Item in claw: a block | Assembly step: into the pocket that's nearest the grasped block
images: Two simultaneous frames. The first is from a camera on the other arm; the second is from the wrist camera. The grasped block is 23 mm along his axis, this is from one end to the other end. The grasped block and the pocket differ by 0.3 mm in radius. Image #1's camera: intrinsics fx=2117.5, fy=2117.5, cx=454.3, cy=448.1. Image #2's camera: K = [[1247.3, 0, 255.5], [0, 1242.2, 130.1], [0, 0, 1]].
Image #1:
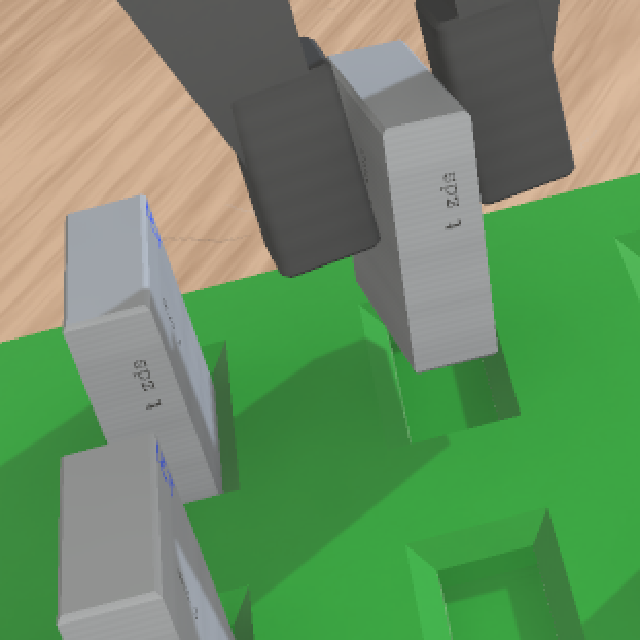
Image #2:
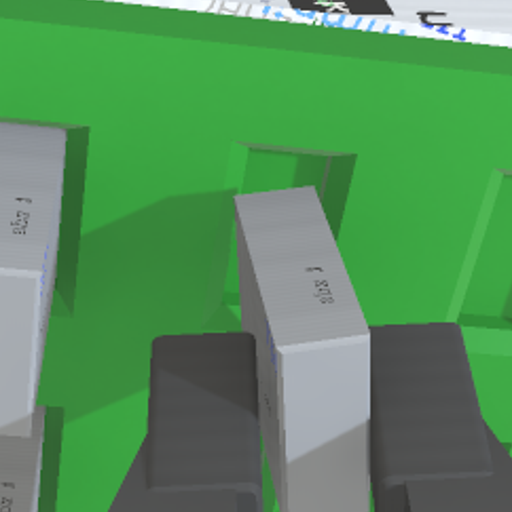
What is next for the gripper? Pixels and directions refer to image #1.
Tilt the block's tail end 7.0° left and 5.2° toward the camera, pivoting on its leading end. Twist it 10.4° clockwise, as seen from its tail end. Then push it straight in.
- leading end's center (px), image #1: (424, 319)
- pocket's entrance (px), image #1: (435, 356)
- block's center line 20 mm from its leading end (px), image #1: (397, 117)
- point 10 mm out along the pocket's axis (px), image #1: (411, 268)
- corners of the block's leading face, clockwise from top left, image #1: (362, 285), (429, 269), (492, 355), (419, 373)
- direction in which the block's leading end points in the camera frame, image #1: [0.11, 0.85, 0.52]
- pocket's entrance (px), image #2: (275, 245)
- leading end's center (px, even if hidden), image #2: (276, 273)
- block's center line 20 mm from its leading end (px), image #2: (317, 410)
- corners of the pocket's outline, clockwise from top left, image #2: (249, 159), (333, 168), (298, 323), (221, 316)
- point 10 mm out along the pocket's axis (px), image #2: (279, 312)
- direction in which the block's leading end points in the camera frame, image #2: [-0.16, -0.49, 0.86]
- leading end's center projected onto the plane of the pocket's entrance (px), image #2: (274, 245)
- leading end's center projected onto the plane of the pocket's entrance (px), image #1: (435, 356)
